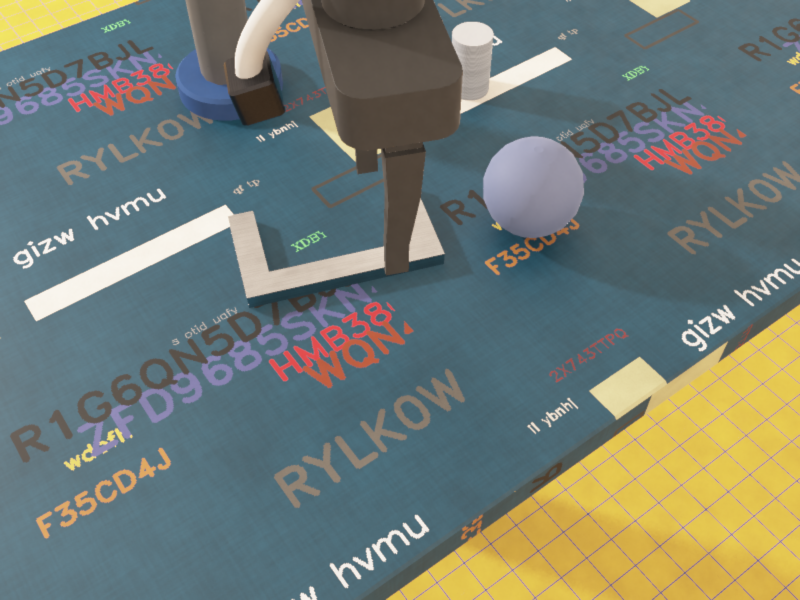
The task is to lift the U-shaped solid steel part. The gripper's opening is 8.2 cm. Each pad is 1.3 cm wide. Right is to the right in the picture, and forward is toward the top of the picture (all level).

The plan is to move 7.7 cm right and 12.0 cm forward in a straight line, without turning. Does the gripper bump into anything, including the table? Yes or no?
No
